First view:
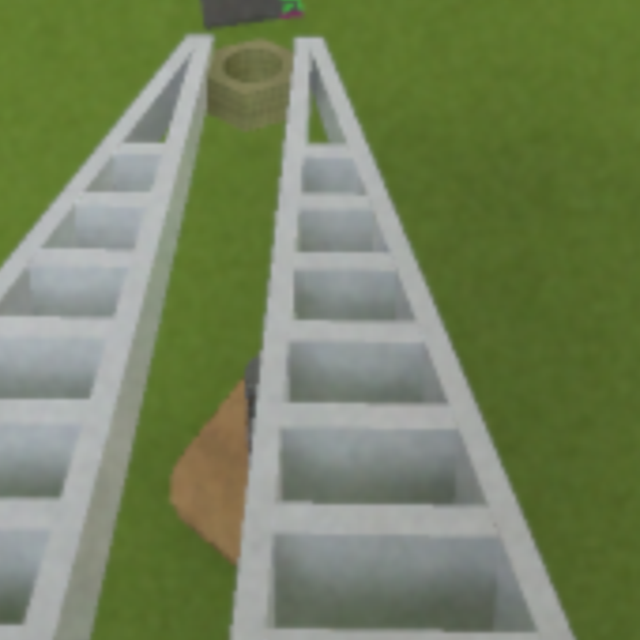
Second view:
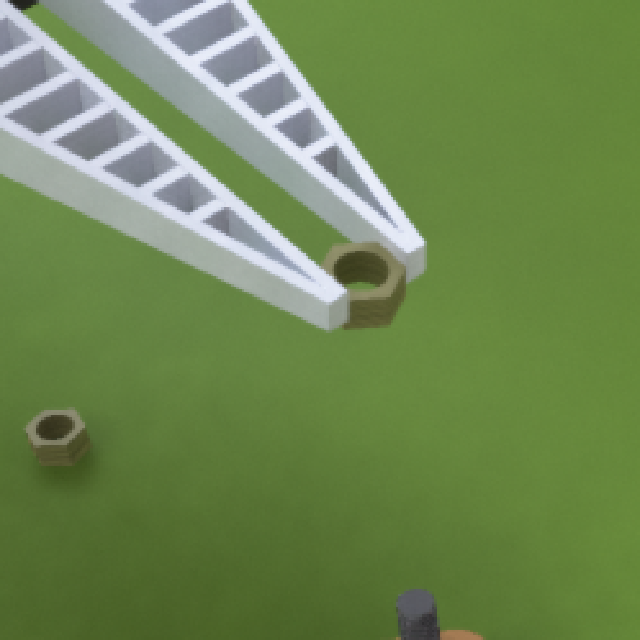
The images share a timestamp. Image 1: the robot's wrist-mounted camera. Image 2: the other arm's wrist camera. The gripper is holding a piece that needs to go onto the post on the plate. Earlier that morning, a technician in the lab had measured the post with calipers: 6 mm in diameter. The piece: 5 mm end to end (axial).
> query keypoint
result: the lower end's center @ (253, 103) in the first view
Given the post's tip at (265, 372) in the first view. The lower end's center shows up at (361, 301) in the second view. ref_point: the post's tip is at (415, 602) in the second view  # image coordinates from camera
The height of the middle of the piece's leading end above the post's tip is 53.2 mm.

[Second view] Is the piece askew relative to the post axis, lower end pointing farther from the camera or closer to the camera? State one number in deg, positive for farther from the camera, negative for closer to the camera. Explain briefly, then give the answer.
If it were straight, the piece would be seen about 53° from end-on
It's seen about 46° from end-on
Its top leans 53 - 46 = 7° closer to the camera, so its lower end points farther from the camera
So: +7
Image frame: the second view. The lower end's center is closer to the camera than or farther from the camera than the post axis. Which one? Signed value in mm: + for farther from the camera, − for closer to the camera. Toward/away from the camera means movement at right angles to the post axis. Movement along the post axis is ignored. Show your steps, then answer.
The second view: lower end at (361, 301), post at (415, 602)
The first view: lower end at (253, 103), post at (265, 372)
Let g be the gap along the axis, d the offset away from the second view's camera, and s the offset to the right in the second view
s ≈ -1.5 mm
In the second view it looks 37.8 mm out along the axis: 0.68 g + 0.73 d = 37.8
In the first view it looks 26.8 mm out along the axis: 0.54 g - 0.61 d + 0.58 s = 26.8
Solving: g = 53.5 mm, d = 2.0 mm
So: +2.0
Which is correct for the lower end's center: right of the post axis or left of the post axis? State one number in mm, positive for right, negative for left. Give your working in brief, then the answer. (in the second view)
Lower end at (361, 301), post at (415, 602)
Gap along the axis ≈ 53.2 mm
Pushed straight on, it lands at (403, 594)
Its miss has a component of 10.4 px left
Scale that way ≈ 6.76 px/mm
Offset = 10.4 / 6.76 = 1.5 mm
So: -1.5
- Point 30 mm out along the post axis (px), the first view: (259, 224)
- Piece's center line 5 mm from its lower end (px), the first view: (252, 65)
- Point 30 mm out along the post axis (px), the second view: (394, 450)
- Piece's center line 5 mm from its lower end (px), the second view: (361, 271)
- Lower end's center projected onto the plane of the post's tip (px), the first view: (264, 389)
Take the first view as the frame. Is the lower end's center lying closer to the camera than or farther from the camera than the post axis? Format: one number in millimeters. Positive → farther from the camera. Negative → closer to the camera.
-2.4
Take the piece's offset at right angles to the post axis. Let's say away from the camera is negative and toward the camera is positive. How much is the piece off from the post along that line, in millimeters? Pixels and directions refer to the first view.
+2.4 mm
